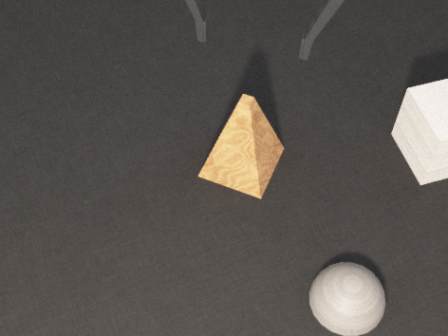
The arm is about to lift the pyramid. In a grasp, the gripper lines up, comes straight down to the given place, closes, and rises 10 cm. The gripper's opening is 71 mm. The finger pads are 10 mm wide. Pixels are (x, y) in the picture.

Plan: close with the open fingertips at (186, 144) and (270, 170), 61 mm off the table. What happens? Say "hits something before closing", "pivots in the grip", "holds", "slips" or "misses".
misses
